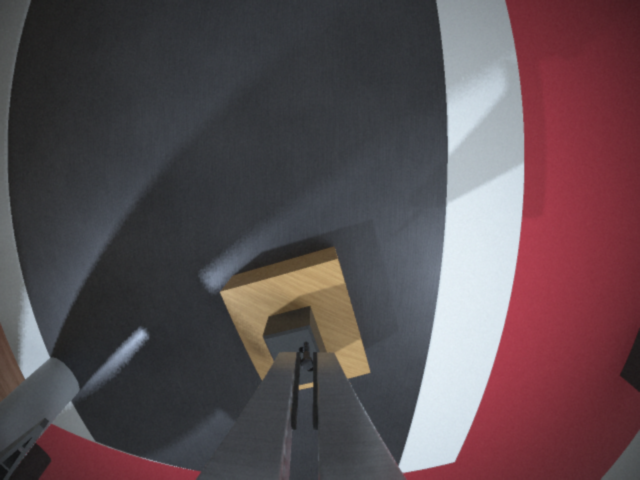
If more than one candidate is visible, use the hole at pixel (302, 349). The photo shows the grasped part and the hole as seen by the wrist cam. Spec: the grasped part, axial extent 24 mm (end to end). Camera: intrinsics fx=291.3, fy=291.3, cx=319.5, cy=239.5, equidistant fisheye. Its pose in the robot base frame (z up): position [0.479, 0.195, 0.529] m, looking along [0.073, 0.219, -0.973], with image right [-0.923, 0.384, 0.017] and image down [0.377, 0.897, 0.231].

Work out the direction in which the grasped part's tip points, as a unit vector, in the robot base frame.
[0.13, 0.21, -0.97]
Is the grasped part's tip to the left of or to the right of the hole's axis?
Right
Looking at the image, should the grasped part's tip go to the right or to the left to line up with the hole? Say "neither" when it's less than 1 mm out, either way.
Left
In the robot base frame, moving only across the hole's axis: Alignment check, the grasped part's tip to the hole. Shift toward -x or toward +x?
+x
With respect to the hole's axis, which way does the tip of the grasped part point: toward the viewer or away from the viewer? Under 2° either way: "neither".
Away
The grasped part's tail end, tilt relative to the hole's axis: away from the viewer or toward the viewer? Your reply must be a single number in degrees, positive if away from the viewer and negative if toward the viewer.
-14
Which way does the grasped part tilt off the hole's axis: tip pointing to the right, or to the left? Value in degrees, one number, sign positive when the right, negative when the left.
-2
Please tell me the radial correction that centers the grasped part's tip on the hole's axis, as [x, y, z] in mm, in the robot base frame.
[6.3, 8.9, 0.0]
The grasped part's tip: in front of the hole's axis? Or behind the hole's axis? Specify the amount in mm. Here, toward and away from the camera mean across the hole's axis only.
In front, 10.8 mm
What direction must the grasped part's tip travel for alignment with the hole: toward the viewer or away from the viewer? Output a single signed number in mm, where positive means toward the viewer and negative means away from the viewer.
-10.8
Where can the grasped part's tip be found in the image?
(306, 344)
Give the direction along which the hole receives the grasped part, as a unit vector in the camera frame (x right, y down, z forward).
[-0.02, -0.23, 0.97]
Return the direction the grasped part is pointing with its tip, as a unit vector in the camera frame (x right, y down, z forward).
[-0.06, 0.01, 1.00]
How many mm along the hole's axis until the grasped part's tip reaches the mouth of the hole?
10.7 mm
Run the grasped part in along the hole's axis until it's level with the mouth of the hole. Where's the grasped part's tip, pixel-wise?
(306, 332)
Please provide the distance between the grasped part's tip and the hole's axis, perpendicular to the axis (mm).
10.9 mm
